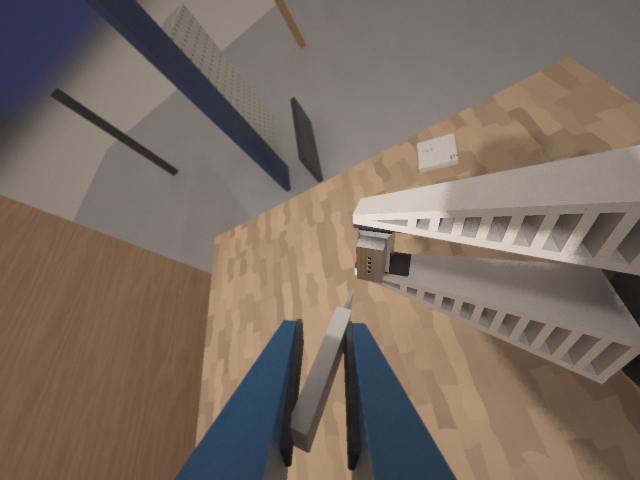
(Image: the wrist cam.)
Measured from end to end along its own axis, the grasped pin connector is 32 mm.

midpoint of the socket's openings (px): (369, 265)
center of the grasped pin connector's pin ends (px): (351, 300)
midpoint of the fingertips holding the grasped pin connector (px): (323, 332)
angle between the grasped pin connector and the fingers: 19.8°
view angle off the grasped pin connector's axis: 53.4°
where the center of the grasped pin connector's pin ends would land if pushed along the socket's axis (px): (378, 228)
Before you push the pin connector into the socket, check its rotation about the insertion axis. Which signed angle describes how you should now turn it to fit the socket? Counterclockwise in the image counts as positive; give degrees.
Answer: +5.9°
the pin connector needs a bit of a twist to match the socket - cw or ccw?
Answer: ccw
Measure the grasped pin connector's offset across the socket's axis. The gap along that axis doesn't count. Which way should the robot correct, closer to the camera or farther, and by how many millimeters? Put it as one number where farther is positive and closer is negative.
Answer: +19.0 mm
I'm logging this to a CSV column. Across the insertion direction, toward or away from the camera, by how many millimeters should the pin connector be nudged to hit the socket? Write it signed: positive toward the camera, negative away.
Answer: -19.0
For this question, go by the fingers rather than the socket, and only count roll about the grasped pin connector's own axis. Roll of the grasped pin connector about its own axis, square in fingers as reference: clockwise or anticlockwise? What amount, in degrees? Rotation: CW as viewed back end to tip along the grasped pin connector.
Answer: anticlockwise, 1.1°
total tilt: 0.0°
